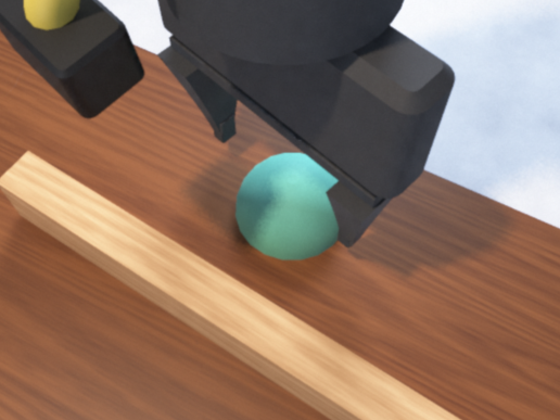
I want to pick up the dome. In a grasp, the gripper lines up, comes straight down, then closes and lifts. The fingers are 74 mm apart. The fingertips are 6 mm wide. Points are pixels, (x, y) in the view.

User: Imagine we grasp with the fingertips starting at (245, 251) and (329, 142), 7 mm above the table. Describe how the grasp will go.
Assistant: It's held firmly, and lifts cleanly.
